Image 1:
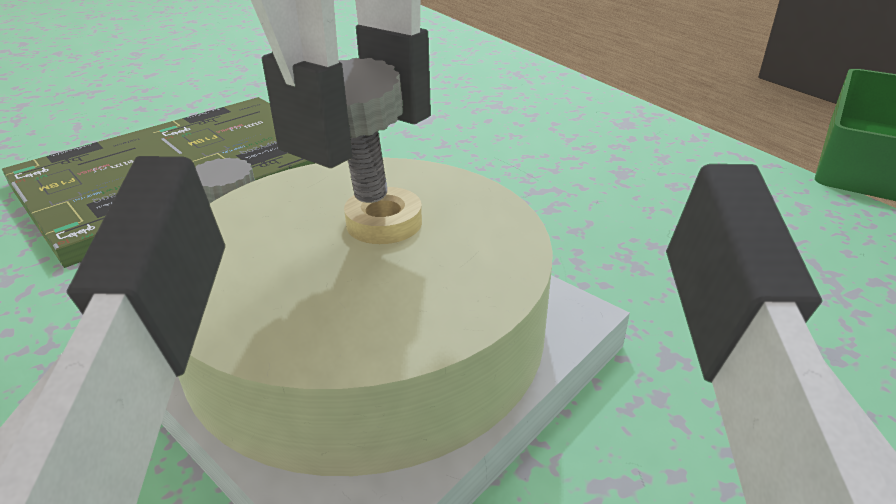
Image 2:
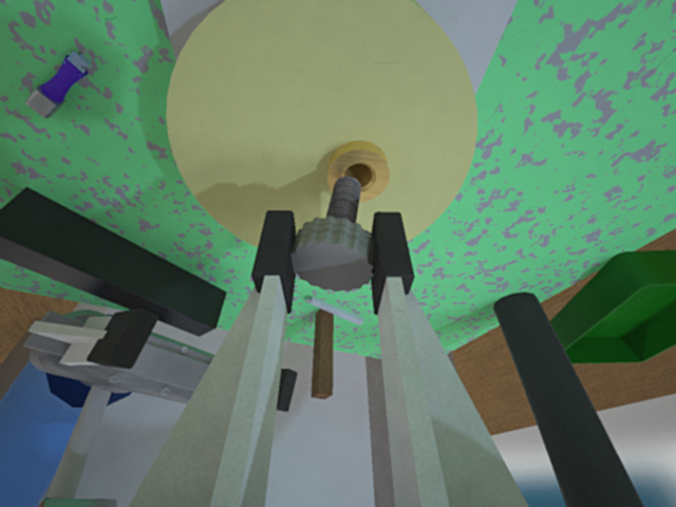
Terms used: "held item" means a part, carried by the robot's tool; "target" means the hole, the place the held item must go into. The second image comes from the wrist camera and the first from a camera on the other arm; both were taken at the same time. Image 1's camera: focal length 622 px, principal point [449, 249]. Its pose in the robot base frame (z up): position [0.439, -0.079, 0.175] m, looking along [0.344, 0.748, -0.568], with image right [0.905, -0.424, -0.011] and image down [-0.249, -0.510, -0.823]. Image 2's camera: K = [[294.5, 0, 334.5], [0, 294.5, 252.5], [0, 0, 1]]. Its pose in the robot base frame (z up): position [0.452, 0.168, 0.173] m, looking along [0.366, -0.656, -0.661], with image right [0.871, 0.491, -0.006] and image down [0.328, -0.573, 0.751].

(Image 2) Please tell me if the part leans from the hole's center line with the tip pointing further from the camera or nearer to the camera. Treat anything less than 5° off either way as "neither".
neither
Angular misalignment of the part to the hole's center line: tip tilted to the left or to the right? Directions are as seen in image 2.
Right
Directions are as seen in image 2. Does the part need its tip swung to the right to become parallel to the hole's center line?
No
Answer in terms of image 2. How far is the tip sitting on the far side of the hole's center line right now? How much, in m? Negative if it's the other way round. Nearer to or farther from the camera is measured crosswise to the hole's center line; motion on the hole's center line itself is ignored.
-0.0010
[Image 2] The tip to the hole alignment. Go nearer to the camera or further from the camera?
Further
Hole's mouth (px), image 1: [382, 205]
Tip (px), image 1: [371, 193]
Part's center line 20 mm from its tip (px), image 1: [362, 144]
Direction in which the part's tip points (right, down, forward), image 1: [0.05, 0.72, 0.69]
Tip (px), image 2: [347, 187]
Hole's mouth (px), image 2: [358, 178]
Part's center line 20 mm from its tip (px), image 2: [340, 220]
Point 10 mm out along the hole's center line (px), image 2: [359, 192]
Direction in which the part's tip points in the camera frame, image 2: [0.16, -0.78, 0.61]
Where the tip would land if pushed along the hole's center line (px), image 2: [347, 177]
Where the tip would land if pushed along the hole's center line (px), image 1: [372, 210]
